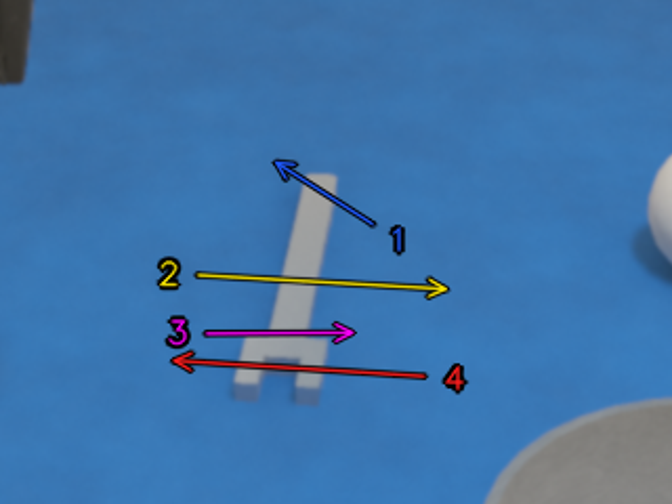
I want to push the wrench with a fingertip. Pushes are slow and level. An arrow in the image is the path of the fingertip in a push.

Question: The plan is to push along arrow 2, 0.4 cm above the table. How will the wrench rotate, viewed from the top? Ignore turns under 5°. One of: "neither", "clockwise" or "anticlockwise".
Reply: clockwise
